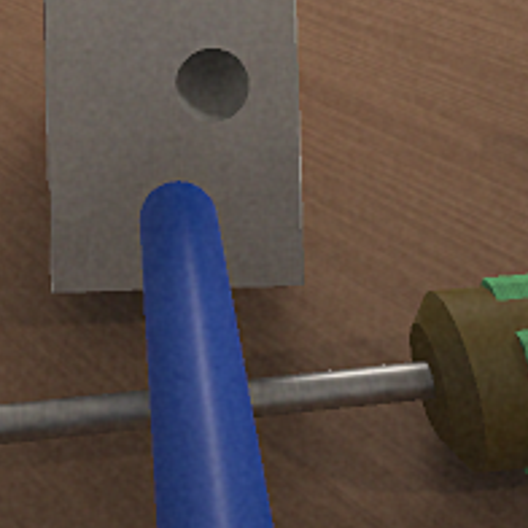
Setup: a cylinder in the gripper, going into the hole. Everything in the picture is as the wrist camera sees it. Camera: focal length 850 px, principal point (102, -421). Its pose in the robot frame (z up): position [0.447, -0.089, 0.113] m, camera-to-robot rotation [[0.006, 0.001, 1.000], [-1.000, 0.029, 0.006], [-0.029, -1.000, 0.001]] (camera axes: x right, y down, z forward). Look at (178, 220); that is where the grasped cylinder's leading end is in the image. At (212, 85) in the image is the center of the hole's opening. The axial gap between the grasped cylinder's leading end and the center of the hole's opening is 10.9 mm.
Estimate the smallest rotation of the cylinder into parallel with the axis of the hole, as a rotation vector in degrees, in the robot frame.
[0, 0, 0]
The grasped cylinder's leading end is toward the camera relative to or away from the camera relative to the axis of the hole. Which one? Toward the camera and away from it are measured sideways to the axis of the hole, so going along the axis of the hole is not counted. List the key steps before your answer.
Tip at (178, 220), hole at (212, 85)
Gap along the axis ≈ 10.9 mm
Pushed straight in, it lands at (171, 164)
Its miss has a component of 71.3 px away from the camera
Scale that way ≈ 6.83 px/mm
Offset = 71.3 / 6.83 = 10.4 mm
Answer: Away
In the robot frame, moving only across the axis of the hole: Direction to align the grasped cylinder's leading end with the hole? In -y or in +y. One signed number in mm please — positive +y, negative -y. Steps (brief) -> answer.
Move right ≈ 7.8 mm, along [0.01, -0.99, 0.13]
Move away from the camera ≈ -10.4 mm, along [0.00, -0.13, -0.99]
y: 7.8 × -0.99 + -10.4 × -0.13 = -6.4 mm
Answer: -6.4
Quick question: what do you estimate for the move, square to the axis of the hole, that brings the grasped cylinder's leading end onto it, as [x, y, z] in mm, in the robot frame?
[0.0, -6.3, 11.4]
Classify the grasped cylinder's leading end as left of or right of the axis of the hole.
Left
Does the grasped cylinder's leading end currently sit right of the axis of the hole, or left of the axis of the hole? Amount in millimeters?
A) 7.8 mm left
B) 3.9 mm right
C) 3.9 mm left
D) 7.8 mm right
A
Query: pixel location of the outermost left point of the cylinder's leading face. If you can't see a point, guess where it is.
(139, 226)
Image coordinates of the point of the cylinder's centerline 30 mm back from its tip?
(205, 449)
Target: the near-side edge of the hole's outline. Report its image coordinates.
(206, 48)
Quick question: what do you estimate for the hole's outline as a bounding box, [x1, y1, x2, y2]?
[175, 48, 249, 122]
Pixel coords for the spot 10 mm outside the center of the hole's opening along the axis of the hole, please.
(222, 129)
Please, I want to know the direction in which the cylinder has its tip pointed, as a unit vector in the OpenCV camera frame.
[0.00, 0.00, 1.00]
